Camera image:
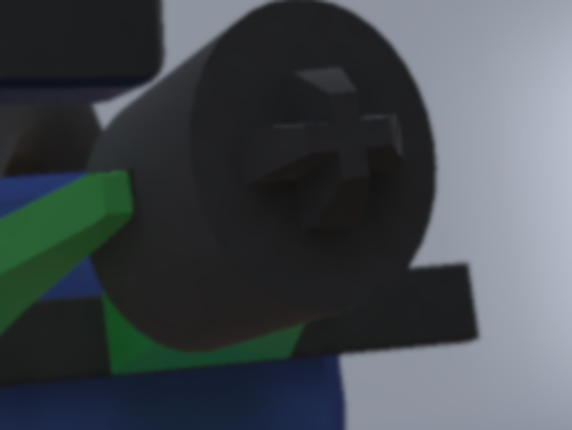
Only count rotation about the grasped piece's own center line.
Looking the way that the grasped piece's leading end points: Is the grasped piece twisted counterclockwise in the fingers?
no
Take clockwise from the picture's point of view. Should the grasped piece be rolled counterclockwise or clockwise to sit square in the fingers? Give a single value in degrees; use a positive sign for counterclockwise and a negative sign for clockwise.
-2
